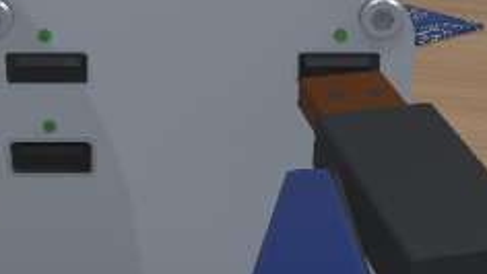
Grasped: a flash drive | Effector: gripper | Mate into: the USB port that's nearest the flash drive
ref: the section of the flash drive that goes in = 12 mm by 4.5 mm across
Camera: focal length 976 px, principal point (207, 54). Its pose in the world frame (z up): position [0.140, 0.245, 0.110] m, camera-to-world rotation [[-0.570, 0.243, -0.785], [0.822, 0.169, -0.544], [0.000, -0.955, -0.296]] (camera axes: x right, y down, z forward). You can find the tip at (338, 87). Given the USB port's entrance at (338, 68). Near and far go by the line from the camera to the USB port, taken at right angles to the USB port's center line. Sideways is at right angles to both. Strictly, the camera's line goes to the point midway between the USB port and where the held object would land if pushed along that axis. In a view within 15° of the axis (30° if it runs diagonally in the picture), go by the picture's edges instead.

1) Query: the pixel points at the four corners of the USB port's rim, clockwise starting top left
(298, 52), (380, 52), (378, 83), (297, 83)

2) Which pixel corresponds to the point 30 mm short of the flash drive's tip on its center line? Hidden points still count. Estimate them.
(431, 218)

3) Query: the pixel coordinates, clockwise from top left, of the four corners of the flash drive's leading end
(298, 77), (380, 69), (377, 97), (296, 105)

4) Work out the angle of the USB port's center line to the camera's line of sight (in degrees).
19.5 deg

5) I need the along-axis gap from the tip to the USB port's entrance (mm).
13.0 mm

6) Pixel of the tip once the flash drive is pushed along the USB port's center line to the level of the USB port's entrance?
(327, 59)

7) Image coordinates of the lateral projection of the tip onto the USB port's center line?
(350, 97)

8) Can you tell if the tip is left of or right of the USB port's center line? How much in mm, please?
left, 1.0 mm

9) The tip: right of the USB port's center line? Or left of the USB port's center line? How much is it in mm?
left, 1.0 mm

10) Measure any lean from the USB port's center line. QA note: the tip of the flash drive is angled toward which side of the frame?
Left

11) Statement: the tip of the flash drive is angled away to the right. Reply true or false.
false

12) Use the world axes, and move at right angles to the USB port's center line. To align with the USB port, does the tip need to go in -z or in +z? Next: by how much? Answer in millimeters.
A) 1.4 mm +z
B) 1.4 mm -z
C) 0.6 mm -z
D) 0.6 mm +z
B

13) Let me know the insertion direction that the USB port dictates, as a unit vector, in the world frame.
[-0.82, -0.57, 0.00]

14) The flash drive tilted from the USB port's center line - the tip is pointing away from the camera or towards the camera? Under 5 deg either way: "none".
towards

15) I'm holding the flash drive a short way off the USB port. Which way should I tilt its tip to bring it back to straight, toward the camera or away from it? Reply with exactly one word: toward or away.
away

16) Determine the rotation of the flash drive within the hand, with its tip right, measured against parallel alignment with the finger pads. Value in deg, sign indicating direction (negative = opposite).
-13.5

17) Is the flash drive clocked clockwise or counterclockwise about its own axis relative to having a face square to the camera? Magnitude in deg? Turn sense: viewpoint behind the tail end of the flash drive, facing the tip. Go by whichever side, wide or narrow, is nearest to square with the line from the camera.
clockwise, 34.6 deg

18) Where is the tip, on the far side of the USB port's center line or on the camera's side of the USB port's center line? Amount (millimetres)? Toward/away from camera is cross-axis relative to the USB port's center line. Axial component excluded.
camera's side, 2.0 mm
